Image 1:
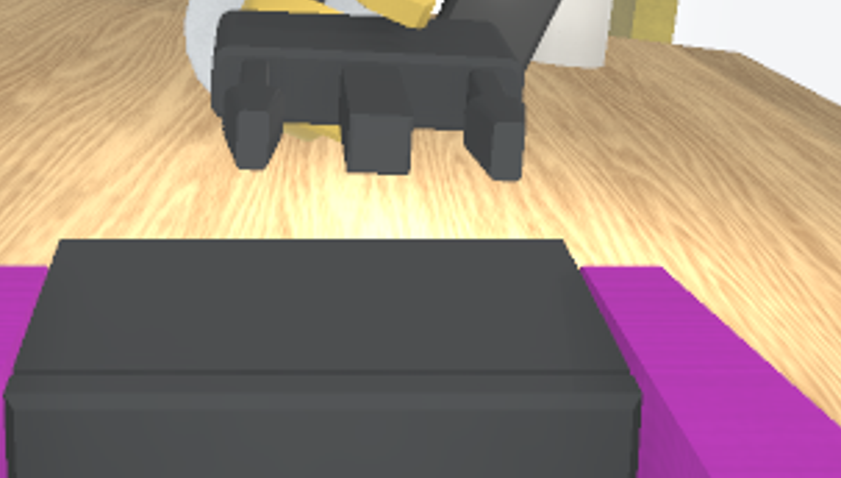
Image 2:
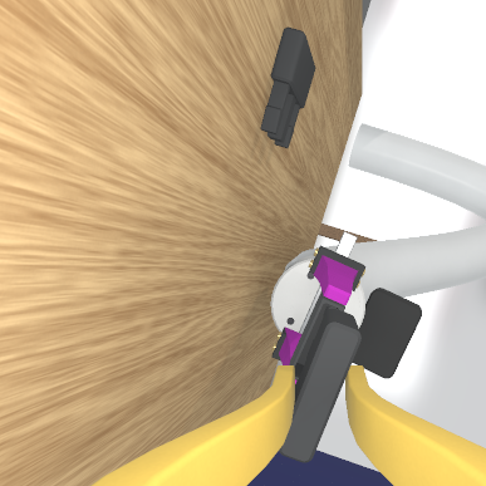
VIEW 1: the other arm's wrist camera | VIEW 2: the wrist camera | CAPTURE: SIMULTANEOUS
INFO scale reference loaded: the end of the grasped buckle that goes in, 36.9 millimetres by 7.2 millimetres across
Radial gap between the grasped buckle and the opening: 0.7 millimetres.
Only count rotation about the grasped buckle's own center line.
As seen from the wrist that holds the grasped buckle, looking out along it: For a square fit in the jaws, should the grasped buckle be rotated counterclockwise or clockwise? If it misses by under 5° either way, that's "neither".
Counterclockwise
